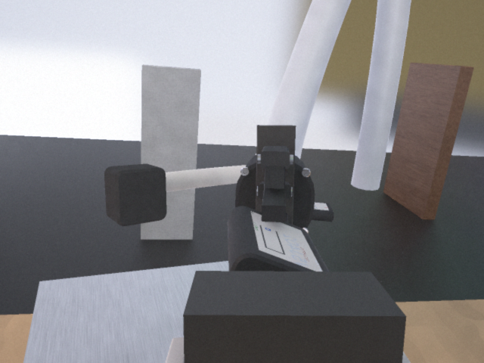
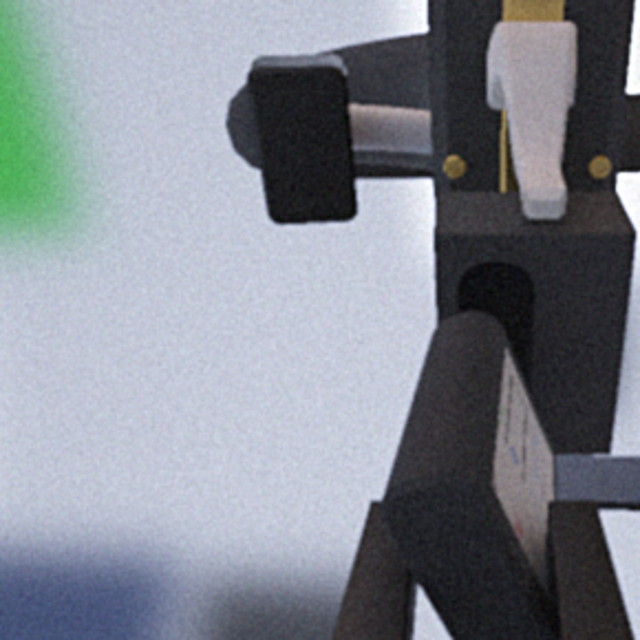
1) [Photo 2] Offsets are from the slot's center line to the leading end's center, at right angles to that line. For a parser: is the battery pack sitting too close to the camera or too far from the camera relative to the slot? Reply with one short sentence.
It is too far from the camera.
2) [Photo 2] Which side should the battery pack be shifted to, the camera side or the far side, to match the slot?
The camera side, 2.4 mm.
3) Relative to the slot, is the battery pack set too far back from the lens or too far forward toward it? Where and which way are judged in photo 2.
Too far back from the lens, 2.4 mm.
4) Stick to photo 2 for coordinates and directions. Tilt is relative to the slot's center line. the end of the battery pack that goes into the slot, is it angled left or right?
right
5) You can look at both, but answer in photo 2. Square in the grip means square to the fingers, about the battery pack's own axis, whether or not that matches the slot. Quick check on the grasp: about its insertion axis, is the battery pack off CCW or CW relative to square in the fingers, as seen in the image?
CCW
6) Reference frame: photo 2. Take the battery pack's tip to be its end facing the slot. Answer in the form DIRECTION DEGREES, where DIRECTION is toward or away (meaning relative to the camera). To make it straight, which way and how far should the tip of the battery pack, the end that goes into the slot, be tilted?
toward 3
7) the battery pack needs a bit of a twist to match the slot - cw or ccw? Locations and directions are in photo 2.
cw
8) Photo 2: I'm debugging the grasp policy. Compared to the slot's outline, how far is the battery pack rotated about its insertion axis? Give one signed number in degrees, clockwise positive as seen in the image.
-22°
